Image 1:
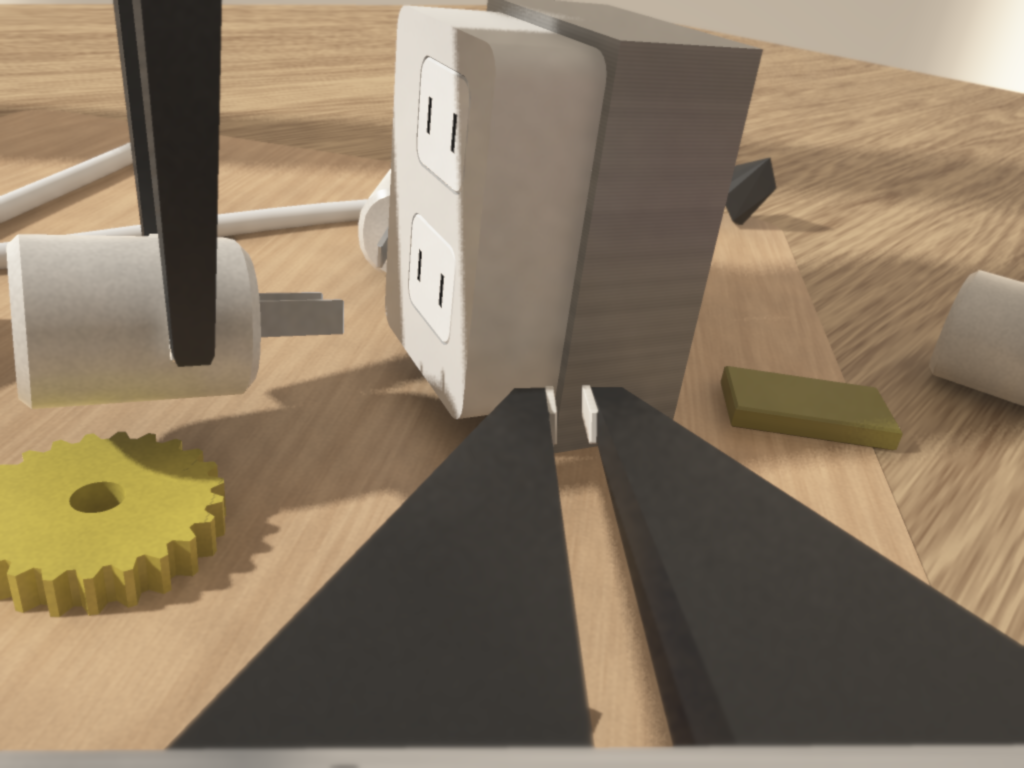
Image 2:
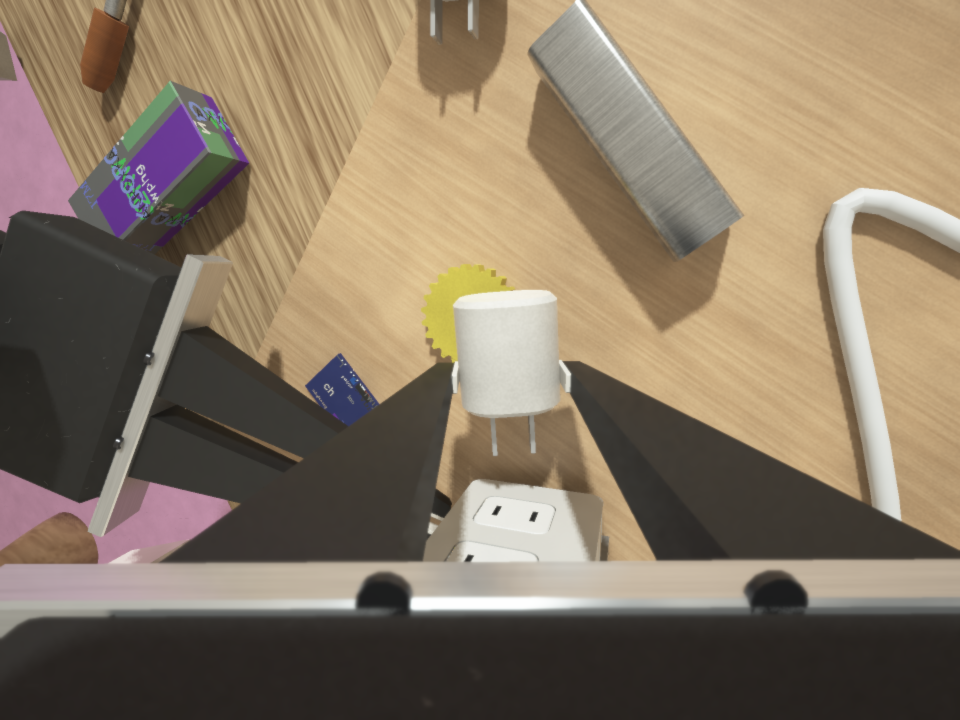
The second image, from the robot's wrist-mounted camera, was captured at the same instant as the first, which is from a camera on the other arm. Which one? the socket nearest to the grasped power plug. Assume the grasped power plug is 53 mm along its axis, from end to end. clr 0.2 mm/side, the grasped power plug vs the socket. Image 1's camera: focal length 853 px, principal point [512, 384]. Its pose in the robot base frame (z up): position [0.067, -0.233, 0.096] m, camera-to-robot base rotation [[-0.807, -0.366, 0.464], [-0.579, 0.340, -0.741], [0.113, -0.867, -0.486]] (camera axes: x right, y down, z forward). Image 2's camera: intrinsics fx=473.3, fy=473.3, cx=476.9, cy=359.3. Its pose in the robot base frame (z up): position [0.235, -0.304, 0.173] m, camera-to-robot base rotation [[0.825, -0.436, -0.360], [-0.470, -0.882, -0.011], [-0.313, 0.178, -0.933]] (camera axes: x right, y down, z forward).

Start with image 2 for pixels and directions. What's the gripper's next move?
Swing the grasped power plug's back end 4° right and 4° away from the camera, pivoting on its tip. Turn it 18° clockwise, as seen from its back end. Shift the grasped power plug 1 mm right and 5 mm toward the camera. Then push it straight in.
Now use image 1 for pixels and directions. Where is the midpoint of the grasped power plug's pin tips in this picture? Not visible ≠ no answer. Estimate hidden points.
[332, 312]
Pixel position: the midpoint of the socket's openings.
[430, 277]
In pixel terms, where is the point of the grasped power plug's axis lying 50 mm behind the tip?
[31, 320]
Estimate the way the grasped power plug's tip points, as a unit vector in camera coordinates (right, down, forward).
[0.87, -0.07, 0.49]
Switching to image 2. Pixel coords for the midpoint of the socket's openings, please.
[515, 513]
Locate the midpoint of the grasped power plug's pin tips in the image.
[513, 451]
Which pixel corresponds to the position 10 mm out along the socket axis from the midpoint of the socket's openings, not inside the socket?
[515, 485]
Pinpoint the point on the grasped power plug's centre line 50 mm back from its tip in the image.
[504, 304]
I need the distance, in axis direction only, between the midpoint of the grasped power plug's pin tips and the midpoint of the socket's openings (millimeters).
20 mm
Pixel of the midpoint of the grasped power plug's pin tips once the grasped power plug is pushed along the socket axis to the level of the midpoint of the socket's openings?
[512, 505]
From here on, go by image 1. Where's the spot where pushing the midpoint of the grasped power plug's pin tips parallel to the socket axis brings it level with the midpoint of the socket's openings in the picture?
[431, 304]
